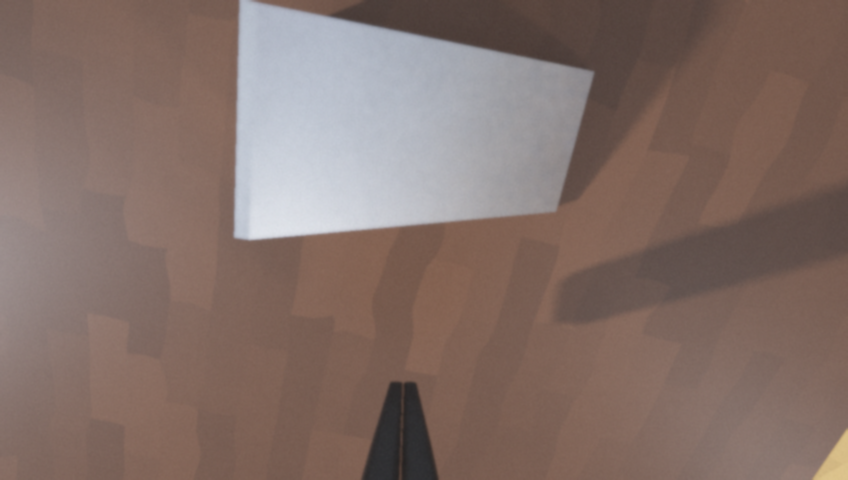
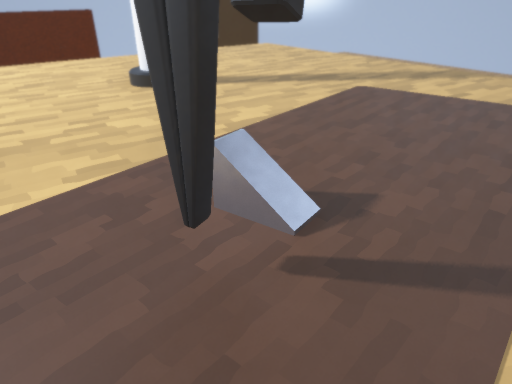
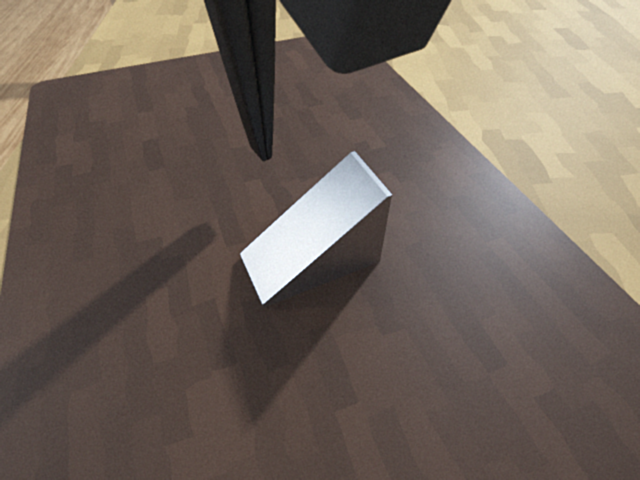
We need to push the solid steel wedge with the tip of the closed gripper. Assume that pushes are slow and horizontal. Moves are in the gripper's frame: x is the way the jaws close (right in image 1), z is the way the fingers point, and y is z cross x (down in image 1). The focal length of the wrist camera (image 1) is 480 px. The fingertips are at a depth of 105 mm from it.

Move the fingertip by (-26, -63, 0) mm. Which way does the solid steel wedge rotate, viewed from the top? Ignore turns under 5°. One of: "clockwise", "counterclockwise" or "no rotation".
clockwise
